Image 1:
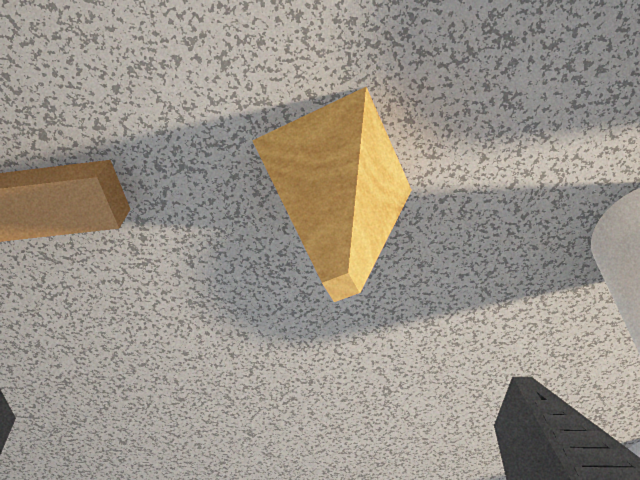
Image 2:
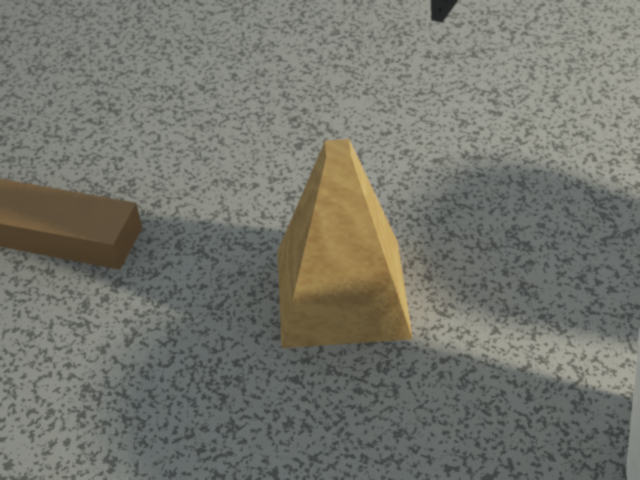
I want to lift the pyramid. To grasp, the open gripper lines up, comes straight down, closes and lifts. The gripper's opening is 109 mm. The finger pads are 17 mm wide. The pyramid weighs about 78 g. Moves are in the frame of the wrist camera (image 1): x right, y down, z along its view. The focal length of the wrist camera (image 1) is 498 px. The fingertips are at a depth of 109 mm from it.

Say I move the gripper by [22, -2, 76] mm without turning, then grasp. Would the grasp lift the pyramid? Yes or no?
No

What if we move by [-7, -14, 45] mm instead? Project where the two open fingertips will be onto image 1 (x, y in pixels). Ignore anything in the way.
[71, 302] and [425, 308]

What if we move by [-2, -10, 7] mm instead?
[15, 341] and [482, 349]

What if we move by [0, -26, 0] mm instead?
[3, 276] and [502, 286]

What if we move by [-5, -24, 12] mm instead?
[15, 277] and [464, 285]

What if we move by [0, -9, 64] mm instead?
[120, 311] and [435, 317]

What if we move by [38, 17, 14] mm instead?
[196, 446] and [634, 452]
